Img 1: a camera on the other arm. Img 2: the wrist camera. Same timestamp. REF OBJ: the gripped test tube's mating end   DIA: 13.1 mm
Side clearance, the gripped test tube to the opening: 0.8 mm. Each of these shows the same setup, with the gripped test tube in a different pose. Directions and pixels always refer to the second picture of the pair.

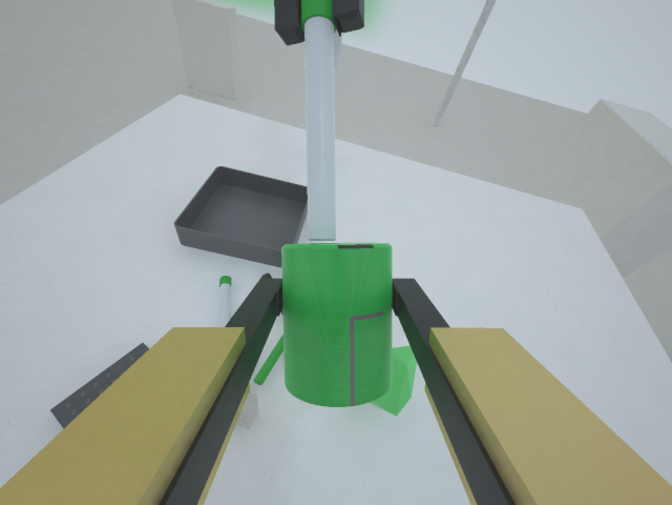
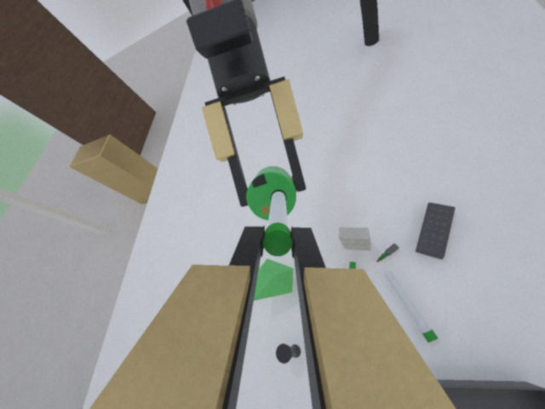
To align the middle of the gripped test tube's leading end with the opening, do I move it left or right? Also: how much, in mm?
0 mm
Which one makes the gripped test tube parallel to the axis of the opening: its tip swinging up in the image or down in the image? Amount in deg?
0°
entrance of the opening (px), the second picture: [278, 197]

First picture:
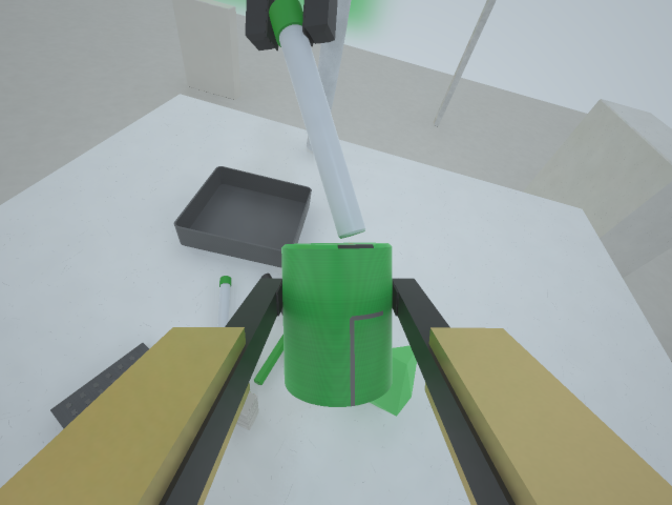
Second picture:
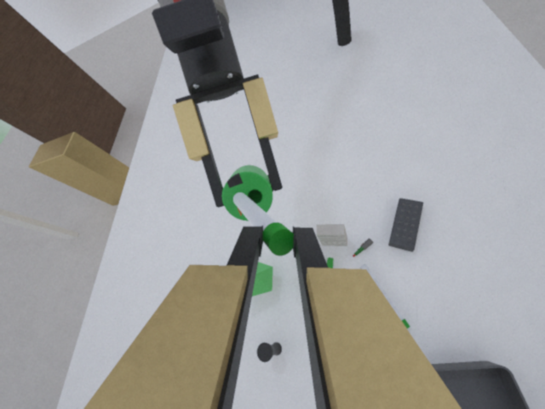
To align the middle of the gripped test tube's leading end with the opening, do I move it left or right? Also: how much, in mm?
15 mm right
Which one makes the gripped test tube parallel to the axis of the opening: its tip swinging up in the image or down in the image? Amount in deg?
0°
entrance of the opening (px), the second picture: [254, 197]

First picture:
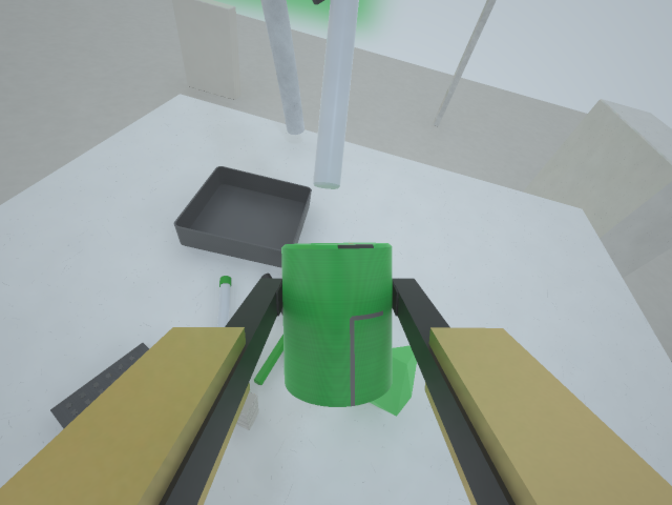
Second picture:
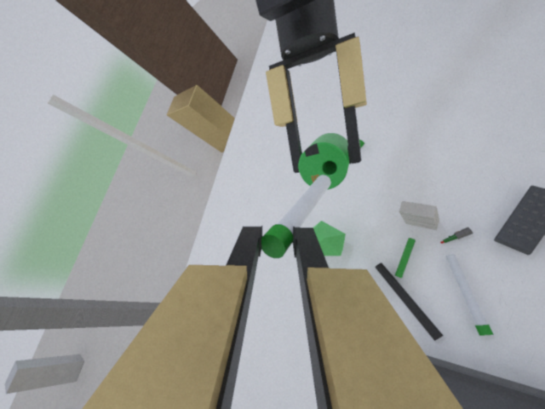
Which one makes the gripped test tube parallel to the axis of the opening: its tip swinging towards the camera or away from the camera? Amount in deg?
3° away
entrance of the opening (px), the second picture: [329, 168]
